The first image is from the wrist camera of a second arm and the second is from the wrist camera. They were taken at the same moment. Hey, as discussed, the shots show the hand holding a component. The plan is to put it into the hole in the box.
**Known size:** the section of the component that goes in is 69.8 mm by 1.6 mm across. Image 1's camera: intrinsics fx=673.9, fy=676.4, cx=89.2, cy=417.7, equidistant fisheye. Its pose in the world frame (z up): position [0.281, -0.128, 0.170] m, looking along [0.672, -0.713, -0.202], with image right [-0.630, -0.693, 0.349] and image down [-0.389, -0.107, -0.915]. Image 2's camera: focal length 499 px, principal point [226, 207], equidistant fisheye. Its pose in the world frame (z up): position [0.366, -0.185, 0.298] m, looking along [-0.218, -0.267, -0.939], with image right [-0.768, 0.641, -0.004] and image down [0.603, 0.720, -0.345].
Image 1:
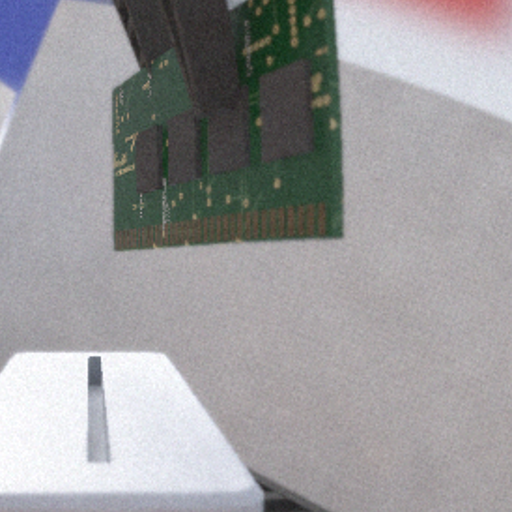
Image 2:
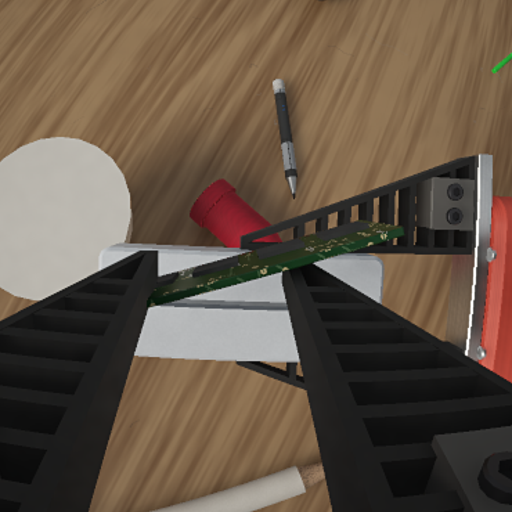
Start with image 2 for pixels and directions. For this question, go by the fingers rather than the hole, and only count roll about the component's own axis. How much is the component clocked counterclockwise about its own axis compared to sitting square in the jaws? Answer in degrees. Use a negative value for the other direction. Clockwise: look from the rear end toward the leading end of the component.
18
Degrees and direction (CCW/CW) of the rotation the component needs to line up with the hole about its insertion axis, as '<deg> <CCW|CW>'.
18 CW
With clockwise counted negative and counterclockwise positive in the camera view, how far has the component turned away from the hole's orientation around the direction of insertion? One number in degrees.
+18°
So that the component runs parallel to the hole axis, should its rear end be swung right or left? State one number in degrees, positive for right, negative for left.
2
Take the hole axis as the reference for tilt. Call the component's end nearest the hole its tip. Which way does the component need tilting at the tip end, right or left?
Left
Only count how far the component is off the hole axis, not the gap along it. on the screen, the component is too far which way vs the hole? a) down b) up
b
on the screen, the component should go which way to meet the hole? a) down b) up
a
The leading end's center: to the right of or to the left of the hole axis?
Left
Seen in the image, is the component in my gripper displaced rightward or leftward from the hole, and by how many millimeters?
Leftward, 3.0 mm
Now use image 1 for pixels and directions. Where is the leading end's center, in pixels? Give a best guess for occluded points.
[195, 245]
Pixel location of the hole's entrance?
[96, 391]
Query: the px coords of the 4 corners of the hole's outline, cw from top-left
[88, 356], [100, 356], [111, 461], [86, 461]
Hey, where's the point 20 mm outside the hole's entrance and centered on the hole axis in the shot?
[96, 258]
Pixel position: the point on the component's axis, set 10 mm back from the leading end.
[195, 181]
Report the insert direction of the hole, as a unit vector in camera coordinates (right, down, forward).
[0.00, 0.97, 0.24]
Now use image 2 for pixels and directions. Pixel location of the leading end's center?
[224, 261]
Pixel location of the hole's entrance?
[234, 305]
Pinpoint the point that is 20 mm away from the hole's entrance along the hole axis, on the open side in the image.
[236, 320]
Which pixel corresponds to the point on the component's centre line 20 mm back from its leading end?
[222, 273]
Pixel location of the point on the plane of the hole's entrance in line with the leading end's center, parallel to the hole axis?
[224, 252]
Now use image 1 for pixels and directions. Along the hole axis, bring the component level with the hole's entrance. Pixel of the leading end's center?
[192, 387]
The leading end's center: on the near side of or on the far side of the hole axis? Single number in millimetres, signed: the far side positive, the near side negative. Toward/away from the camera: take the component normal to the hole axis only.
4.9
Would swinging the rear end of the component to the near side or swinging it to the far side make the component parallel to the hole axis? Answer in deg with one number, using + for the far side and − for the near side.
-2
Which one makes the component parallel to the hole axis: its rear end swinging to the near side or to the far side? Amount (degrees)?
Near side, 2 deg
